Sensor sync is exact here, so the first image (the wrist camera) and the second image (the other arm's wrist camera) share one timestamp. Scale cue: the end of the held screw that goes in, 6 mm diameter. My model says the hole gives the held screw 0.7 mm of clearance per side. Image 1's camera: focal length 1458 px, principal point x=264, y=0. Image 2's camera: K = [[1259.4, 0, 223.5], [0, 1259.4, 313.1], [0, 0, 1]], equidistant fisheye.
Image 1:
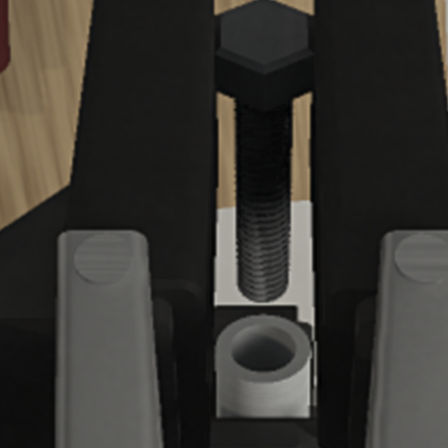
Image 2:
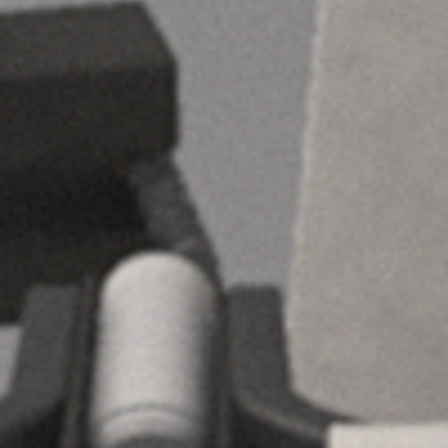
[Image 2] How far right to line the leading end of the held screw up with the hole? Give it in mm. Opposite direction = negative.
-3.4

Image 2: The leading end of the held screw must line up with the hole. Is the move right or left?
left
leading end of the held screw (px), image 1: x=262, y=283
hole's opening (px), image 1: x=263, y=348
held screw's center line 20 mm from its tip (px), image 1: x=263, y=163
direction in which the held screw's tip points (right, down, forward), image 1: [0.00, 0.74, 0.67]
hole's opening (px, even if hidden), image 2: x=158, y=303
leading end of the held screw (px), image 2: x=193, y=270
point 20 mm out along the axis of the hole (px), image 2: x=162, y=211
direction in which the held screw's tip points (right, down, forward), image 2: [0.22, 0.51, -0.83]
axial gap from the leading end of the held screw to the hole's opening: 6.5 mm
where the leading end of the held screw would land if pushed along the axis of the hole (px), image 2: x=193, y=303
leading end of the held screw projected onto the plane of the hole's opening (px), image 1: x=262, y=326
